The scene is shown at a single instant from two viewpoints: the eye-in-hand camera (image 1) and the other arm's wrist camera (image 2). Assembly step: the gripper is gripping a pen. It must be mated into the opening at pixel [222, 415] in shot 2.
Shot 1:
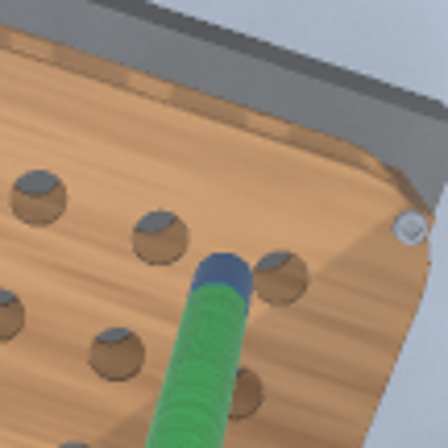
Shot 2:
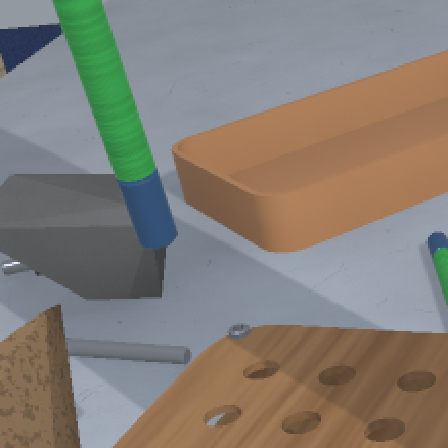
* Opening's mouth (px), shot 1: (160, 238)
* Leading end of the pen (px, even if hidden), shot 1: (223, 279)
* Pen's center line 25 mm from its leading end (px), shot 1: (209, 339)
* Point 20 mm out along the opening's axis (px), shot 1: (171, 277)
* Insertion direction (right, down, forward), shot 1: [0.00, -0.29, 0.96]
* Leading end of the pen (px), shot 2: (159, 241)
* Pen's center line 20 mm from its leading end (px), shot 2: (126, 144)
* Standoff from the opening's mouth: 36 mm
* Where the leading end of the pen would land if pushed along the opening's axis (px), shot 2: (206, 404)
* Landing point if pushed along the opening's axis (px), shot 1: (198, 208)
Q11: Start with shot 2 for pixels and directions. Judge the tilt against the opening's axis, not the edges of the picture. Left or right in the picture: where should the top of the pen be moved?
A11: Right
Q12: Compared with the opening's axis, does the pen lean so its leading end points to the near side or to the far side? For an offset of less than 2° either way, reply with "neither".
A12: Far side
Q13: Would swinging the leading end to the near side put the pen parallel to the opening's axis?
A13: Yes
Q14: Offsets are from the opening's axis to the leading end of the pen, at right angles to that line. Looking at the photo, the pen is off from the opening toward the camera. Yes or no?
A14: No
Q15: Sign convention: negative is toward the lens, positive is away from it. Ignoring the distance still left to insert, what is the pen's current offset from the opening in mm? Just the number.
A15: 6
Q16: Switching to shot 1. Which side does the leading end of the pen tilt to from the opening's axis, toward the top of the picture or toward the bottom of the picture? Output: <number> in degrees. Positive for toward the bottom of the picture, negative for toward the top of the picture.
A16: 0
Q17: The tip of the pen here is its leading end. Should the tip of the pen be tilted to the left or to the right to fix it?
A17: The tip should be tilted to the left.
